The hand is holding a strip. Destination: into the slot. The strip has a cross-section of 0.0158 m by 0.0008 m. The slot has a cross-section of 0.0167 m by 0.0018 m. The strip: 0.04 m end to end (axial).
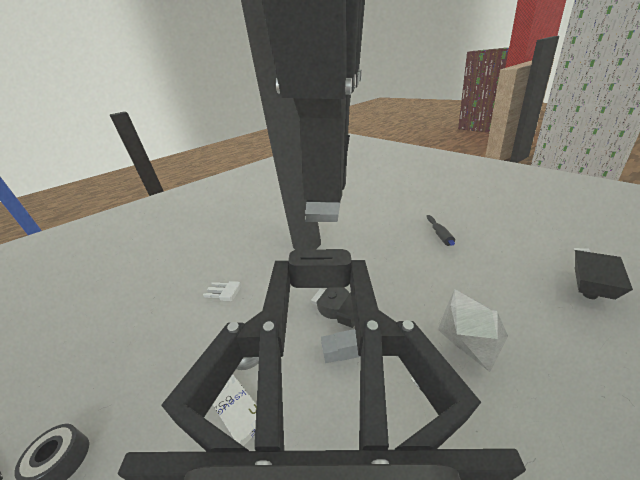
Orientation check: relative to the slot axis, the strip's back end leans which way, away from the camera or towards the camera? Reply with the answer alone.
Away
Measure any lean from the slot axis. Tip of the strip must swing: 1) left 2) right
2
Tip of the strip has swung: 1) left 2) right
1
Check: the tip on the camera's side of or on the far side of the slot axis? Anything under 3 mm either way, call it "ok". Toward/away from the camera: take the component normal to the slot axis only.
Camera's side
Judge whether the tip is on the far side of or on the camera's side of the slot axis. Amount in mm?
5 mm to the camera's side
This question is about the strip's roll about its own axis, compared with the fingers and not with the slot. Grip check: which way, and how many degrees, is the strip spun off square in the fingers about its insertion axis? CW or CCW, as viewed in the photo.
CCW 20°
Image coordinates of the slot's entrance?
[316, 258]
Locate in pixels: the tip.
[321, 221]
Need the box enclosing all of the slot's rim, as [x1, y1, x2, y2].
[300, 256, 332, 259]
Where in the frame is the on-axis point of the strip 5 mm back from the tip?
[322, 211]
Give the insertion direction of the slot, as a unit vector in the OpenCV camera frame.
[0.01, 0.84, 0.54]
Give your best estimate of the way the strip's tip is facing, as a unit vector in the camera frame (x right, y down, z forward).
[-0.10, 0.87, 0.48]
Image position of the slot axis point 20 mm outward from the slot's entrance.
[315, 225]
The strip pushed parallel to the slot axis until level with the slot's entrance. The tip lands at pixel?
[321, 263]
